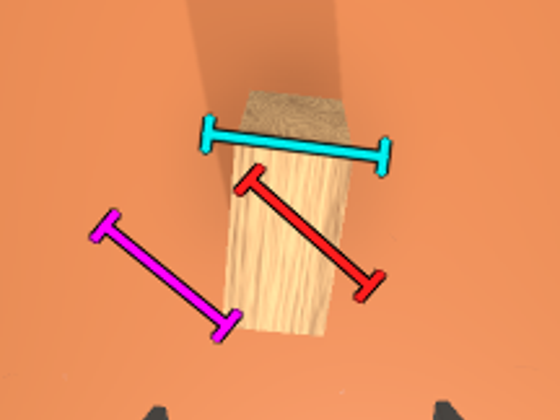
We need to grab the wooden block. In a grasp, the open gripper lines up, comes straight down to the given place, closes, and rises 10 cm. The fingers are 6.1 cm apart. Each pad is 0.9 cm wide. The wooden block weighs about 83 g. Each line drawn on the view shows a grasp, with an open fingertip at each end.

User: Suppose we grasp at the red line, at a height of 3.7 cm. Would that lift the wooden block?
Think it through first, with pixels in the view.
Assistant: Open fingertips: [249, 179] and [369, 286]
Way in: a finger hits the wooden block at [237, 211].
Answer: No
